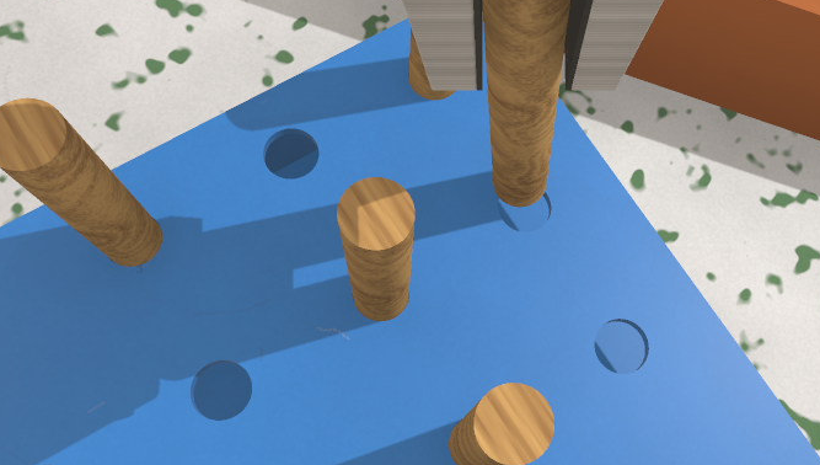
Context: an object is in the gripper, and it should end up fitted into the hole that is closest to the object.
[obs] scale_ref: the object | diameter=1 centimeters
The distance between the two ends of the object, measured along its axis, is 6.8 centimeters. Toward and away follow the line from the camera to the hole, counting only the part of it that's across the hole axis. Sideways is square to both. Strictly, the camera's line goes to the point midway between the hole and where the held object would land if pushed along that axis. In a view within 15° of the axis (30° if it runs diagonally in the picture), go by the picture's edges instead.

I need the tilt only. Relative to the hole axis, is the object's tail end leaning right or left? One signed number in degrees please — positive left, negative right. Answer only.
+7
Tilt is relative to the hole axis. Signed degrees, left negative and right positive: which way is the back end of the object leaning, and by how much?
-7°
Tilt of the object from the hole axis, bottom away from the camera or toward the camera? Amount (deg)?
5° away
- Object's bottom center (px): (519,181)
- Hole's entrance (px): (524,206)
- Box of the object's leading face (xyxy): [493, 156, 546, 206]
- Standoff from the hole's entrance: 4.6 mm
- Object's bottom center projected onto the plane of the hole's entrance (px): (516,190)
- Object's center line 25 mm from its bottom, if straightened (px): (543,122)
